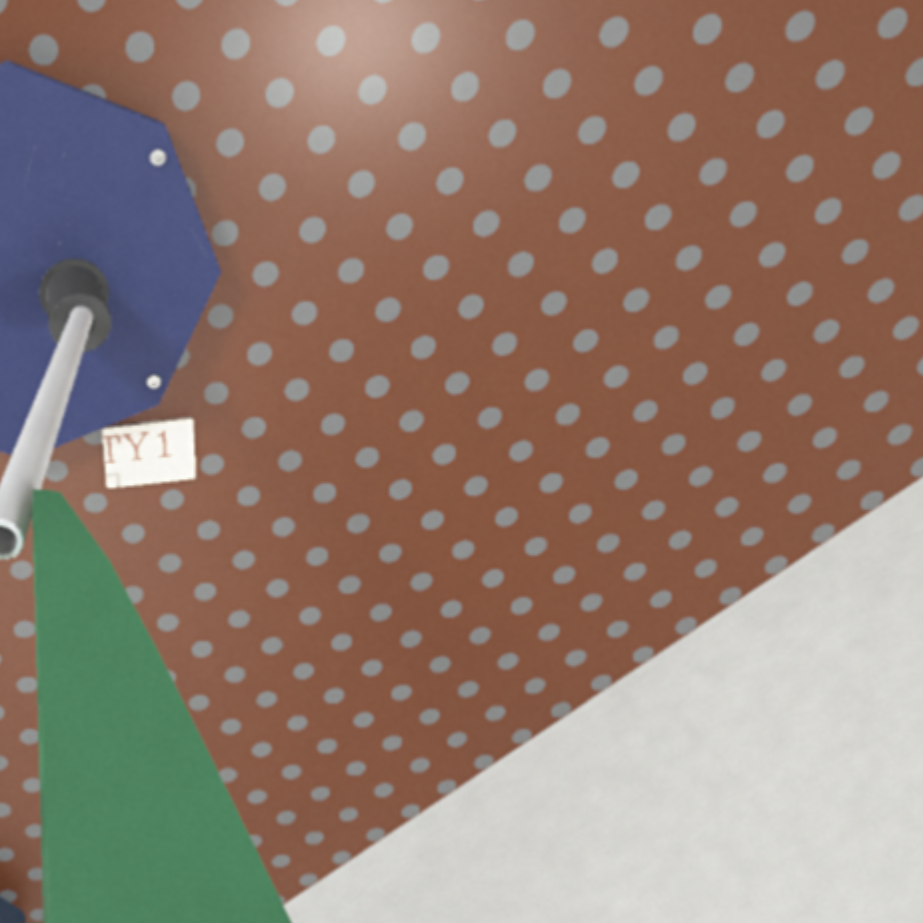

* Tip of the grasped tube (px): (81, 317)
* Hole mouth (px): (80, 324)
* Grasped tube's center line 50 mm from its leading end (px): (62, 370)
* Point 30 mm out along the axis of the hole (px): (88, 364)
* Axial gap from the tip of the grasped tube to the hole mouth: 5.3 mm
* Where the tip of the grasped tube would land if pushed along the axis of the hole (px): (80, 311)
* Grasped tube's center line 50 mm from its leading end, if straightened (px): (96, 392)
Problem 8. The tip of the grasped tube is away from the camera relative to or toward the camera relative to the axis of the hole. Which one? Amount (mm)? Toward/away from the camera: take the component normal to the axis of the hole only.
Toward, 3.9 mm
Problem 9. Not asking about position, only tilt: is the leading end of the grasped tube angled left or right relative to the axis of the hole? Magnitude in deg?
Right, 7.6 deg
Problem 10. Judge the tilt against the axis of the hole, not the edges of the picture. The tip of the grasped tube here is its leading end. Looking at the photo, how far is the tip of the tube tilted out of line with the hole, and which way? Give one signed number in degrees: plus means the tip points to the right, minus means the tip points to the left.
7.6°
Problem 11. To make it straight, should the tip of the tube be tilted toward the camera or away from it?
The tip should be tilted 7.5° toward the camera.
